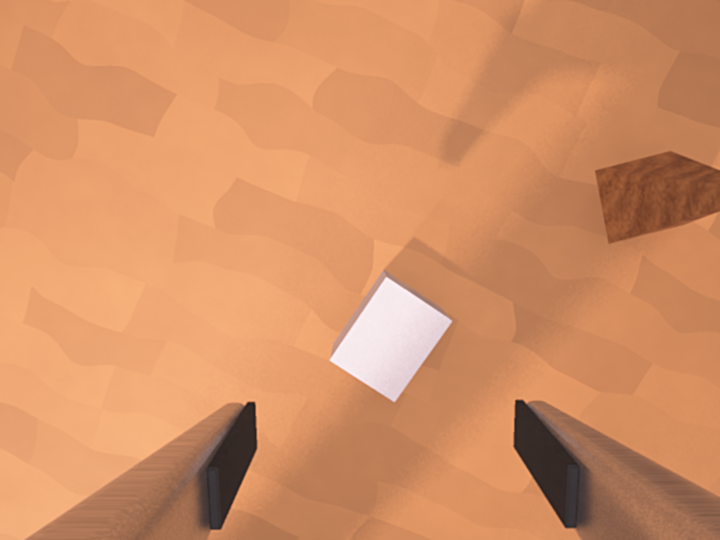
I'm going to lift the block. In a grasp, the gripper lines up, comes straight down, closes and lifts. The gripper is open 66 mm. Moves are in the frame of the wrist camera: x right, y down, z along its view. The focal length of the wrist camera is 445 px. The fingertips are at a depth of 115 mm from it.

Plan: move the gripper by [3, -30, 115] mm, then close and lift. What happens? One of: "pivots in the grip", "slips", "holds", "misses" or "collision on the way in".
slips
